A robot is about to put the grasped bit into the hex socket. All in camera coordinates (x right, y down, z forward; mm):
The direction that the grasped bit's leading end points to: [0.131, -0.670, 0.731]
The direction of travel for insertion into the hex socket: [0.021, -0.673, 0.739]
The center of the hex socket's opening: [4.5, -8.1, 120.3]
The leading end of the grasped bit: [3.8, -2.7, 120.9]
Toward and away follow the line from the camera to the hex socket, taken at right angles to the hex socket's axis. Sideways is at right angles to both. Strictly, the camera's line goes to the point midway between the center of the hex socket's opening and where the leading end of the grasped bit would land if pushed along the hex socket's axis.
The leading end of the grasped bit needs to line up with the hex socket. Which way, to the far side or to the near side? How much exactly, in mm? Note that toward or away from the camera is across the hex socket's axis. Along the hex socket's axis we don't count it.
4.4 mm to the near side

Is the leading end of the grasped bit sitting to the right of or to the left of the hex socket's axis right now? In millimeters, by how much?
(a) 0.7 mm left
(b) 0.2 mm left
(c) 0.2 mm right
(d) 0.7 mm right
a

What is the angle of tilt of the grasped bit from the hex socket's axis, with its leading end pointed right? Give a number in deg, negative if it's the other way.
6
